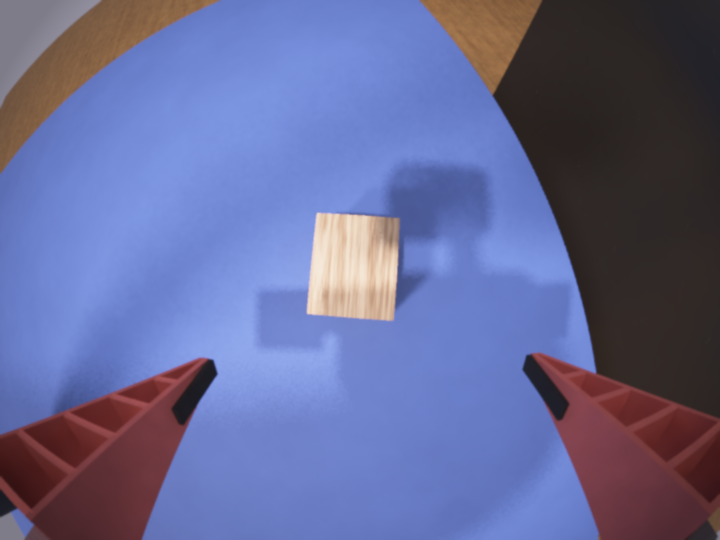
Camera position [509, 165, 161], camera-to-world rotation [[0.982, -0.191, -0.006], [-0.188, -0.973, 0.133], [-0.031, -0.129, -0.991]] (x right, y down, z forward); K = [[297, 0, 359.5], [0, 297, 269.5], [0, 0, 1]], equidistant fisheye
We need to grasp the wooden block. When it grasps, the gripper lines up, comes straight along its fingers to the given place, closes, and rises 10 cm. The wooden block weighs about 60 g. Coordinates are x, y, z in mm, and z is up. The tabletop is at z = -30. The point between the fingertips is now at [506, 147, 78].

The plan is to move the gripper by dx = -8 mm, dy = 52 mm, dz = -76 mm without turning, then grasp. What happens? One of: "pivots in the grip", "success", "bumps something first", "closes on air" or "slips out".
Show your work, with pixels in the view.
Open fingertips: [256, 254] and [424, 250]
Their height above the table: 32 mm
Way in: clear.
The fingers overlap it by 14 mm from their tips.
Width at the pads: 43 mm
Once gripped, the pads press on it head-on.
Weight: about 60 g
Center of mass: [355, 270]
The pads can hold that.
Answer: success

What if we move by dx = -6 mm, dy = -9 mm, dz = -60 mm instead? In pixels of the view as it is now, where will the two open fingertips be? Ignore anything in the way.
[268, 364] and [457, 362]

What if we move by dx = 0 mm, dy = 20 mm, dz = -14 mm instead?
[225, 303] and [494, 299]
